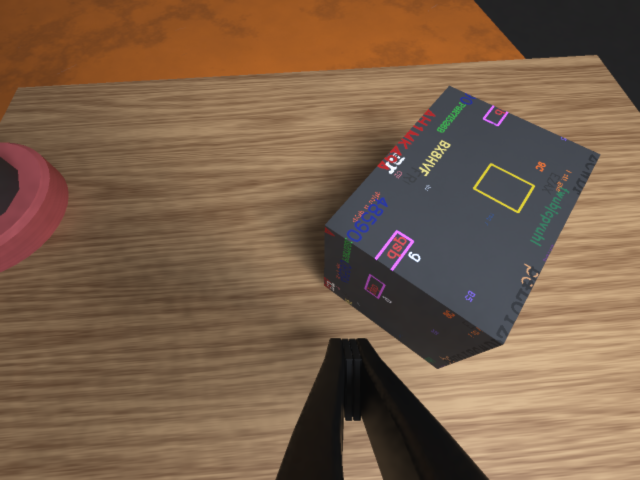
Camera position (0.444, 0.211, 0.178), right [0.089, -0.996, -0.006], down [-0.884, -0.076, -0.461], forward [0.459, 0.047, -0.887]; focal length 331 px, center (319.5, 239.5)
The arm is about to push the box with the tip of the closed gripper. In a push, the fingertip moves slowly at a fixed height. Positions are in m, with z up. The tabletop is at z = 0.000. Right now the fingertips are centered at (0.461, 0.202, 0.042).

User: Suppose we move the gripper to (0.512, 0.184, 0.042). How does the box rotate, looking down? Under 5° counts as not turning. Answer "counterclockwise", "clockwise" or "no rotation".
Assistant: clockwise

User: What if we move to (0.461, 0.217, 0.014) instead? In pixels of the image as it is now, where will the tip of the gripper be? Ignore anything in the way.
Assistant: (312, 368)

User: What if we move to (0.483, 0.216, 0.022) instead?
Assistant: (319, 319)

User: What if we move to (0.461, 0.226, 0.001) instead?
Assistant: (296, 370)

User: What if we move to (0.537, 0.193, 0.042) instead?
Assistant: (373, 204)
